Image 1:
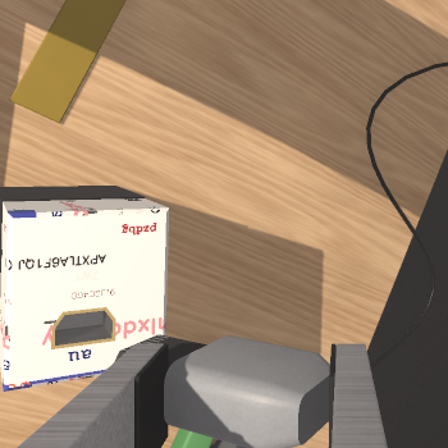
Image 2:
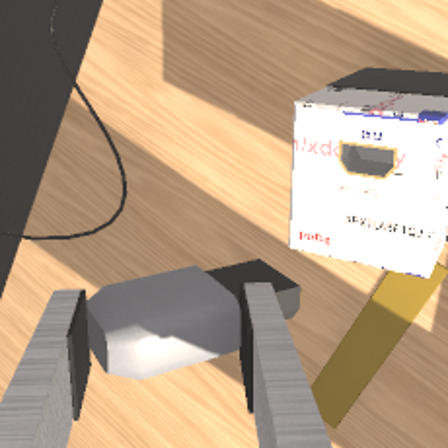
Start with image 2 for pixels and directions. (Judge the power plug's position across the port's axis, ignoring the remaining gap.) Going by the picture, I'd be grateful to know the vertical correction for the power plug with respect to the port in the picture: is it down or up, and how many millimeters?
Up, 13 mm
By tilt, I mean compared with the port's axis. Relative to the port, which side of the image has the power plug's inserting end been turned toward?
Right
